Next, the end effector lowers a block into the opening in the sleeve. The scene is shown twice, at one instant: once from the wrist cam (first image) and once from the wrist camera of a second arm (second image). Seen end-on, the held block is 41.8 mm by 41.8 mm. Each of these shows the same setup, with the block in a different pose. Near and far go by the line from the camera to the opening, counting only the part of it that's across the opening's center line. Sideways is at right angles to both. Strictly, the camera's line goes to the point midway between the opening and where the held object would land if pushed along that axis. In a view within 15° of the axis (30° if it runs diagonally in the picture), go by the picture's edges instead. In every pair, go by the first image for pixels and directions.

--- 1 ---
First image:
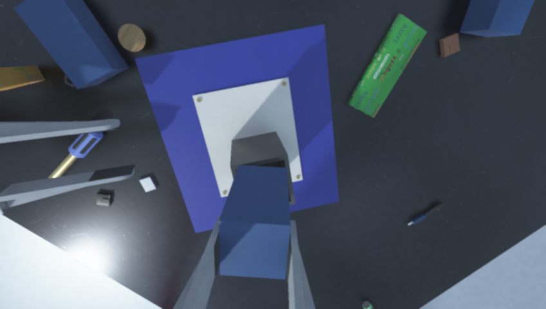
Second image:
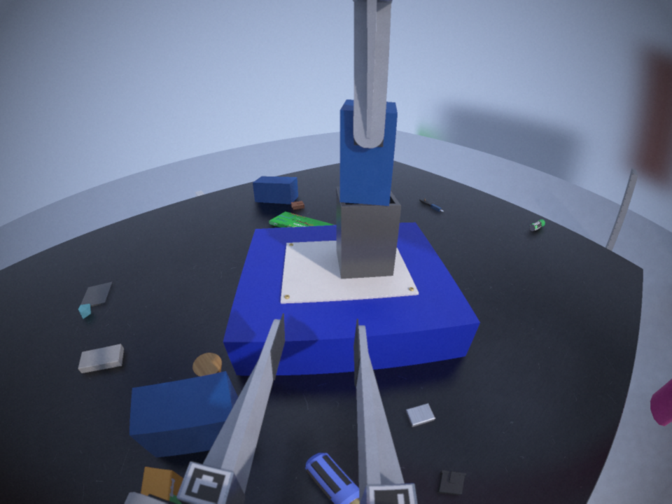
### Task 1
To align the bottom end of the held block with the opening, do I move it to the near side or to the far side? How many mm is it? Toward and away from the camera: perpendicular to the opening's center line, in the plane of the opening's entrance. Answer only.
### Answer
Far side, 1.2 mm
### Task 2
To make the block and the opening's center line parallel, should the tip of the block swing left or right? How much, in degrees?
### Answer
Left, 9°
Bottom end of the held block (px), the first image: (261, 187)

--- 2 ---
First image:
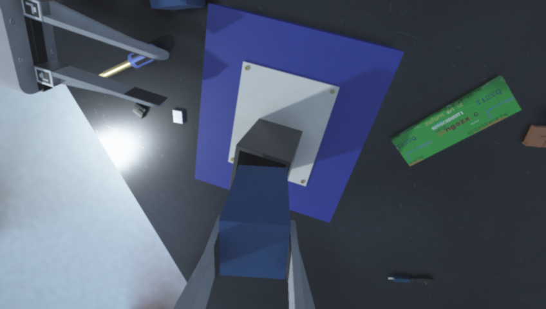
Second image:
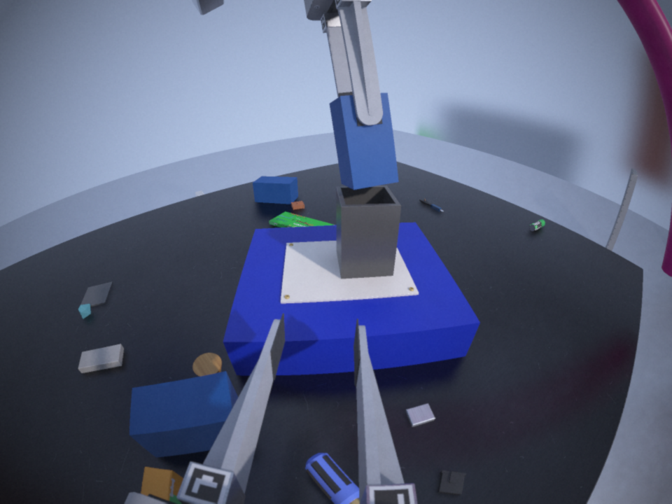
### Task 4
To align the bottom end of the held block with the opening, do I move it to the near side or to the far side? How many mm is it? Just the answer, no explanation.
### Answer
Near side, 1.5 mm
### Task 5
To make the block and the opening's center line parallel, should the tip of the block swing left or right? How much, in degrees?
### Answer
Right, 9°
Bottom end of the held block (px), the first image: (261, 187)

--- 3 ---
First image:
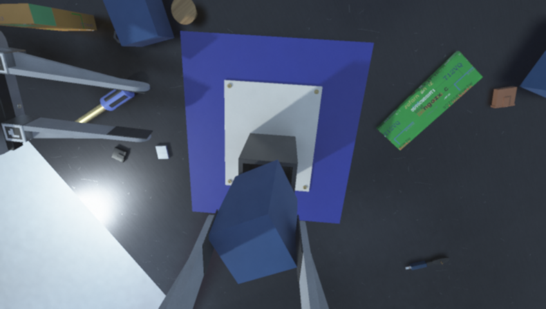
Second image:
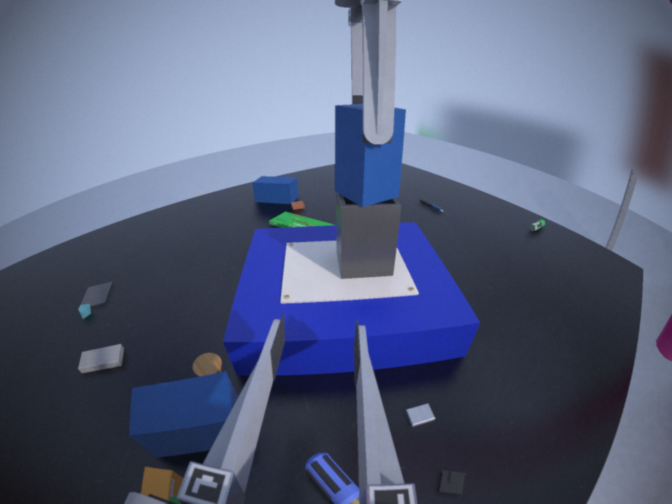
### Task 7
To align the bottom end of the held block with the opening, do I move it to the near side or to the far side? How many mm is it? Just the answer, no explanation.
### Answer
Far side, 0.2 mm
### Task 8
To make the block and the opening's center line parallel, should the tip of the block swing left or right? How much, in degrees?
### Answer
Left, 2°
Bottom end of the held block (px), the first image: (266, 187)

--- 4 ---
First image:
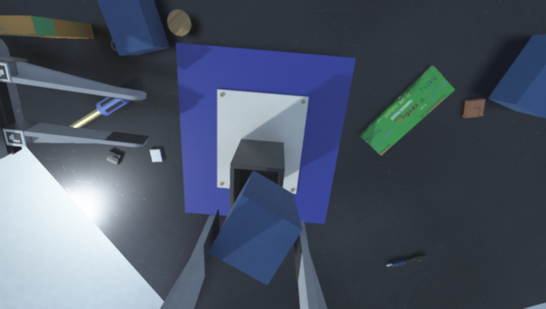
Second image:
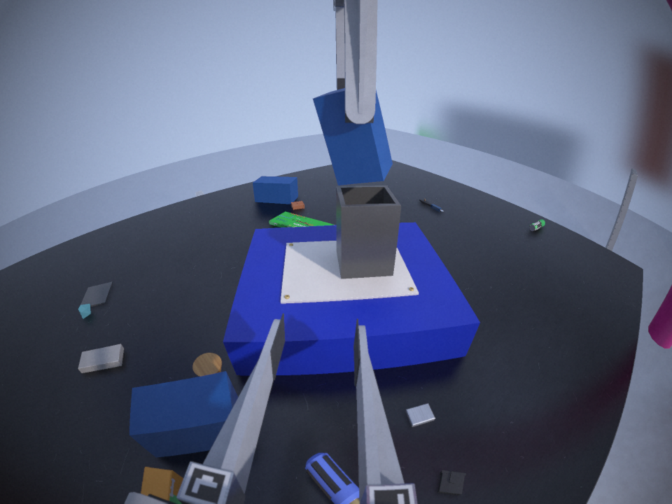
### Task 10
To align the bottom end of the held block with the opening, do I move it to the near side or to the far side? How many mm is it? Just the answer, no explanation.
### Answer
0.0 mm
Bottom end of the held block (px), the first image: (261, 201)

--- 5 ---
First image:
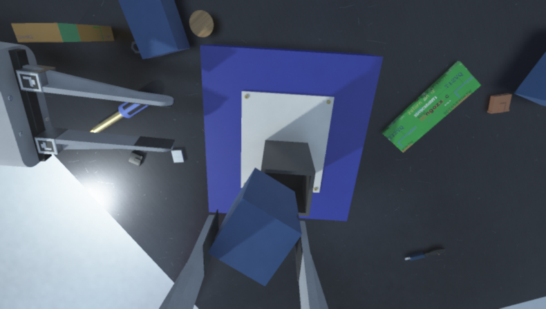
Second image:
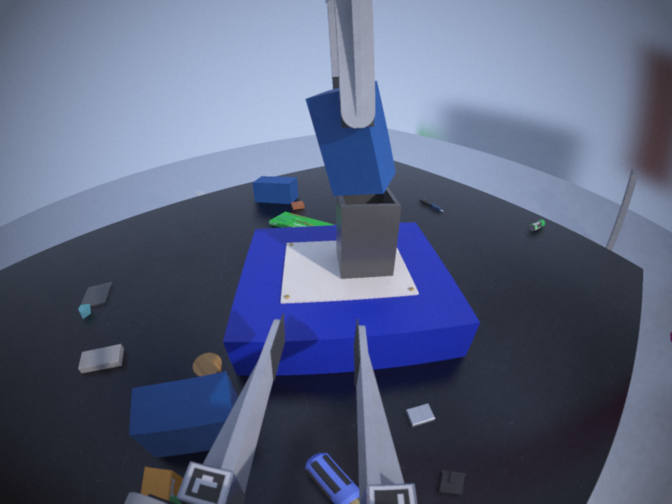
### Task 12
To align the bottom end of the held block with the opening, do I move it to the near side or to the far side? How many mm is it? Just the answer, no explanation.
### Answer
Far side, 6.1 mm
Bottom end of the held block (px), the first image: (262, 198)
